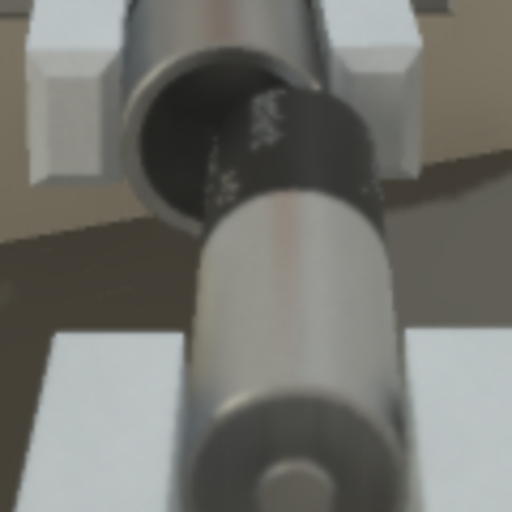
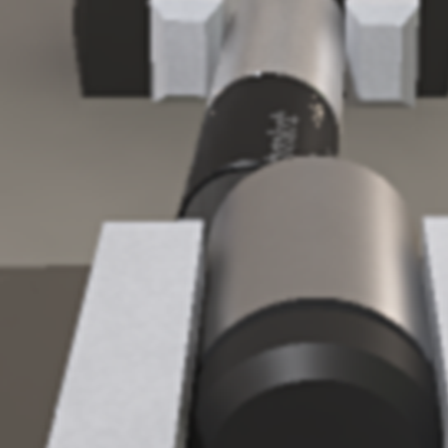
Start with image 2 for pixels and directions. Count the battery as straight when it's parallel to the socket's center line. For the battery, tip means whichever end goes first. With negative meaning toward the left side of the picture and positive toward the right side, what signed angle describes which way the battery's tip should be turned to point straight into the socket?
+3°

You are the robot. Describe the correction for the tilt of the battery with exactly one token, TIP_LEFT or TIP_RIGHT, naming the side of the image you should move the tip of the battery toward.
TIP_RIGHT

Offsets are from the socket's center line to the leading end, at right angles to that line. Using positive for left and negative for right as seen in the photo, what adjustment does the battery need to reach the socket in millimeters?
-5 mm

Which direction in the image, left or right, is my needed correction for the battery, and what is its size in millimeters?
Right, 5 mm

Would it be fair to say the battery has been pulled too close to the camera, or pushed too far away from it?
pushed
